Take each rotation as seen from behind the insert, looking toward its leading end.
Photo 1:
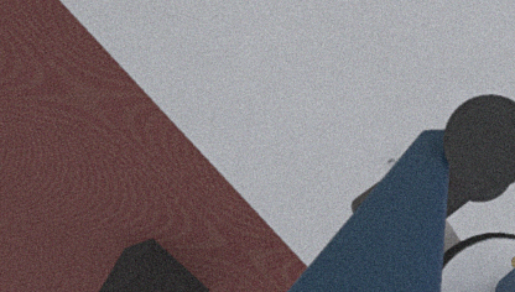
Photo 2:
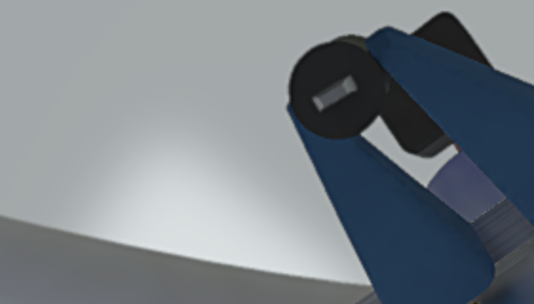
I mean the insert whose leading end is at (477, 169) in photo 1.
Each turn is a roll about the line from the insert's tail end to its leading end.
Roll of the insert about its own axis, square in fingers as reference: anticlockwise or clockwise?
Anticlockwise

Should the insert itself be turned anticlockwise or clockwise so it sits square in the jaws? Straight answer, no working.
Clockwise

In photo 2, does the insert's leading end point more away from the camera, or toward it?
Toward
